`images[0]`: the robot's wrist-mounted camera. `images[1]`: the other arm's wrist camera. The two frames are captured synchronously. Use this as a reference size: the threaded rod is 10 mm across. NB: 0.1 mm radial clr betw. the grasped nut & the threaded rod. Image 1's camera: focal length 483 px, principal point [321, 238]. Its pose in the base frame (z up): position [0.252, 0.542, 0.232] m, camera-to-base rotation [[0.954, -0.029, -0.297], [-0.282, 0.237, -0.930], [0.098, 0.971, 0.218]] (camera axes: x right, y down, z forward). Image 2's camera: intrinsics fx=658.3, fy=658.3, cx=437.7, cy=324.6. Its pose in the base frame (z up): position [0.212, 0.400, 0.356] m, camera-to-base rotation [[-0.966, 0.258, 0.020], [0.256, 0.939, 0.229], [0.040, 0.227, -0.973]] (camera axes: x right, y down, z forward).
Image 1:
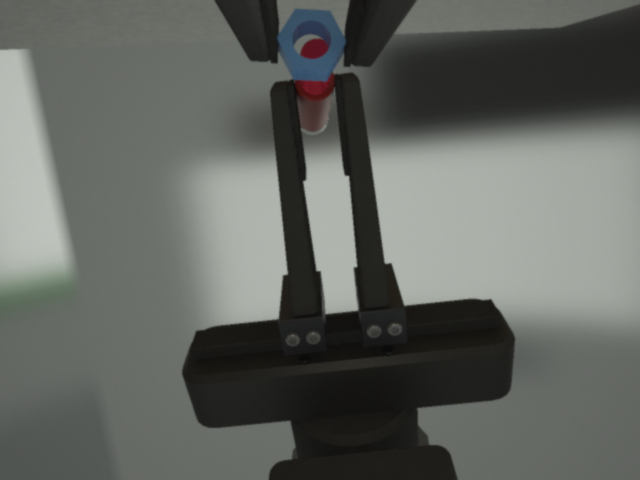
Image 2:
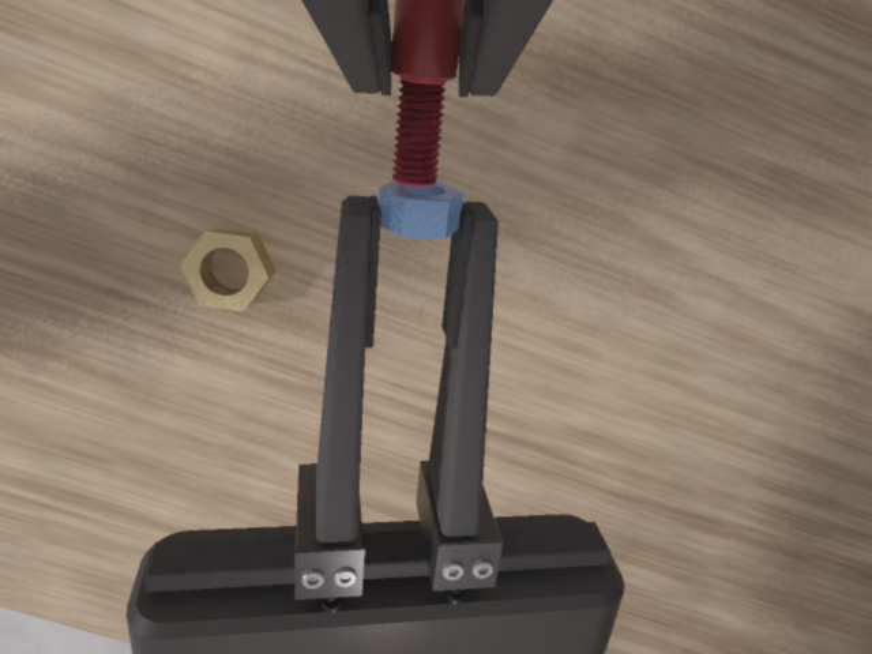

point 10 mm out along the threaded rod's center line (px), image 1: [318, 39]
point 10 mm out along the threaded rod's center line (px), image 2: [410, 226]
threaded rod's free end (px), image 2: [414, 181]
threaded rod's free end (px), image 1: [317, 54]
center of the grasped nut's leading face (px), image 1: [310, 52]
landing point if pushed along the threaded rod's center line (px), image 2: [422, 181]
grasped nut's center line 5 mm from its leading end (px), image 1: [311, 45]
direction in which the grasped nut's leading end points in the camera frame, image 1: [-0.05, 0.01, 1.00]
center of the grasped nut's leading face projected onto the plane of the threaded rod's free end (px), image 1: [310, 54]
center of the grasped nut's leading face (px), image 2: [422, 188]
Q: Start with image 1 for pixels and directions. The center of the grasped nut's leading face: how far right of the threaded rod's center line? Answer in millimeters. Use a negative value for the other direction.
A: -2
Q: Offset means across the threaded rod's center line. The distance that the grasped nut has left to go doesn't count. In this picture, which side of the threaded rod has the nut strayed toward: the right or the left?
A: It has strayed toward the left.
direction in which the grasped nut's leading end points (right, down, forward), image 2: [0.11, -0.89, -0.44]
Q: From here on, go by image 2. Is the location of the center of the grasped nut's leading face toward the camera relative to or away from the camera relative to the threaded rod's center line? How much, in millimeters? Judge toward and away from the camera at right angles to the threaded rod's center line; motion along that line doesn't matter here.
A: 0 mm
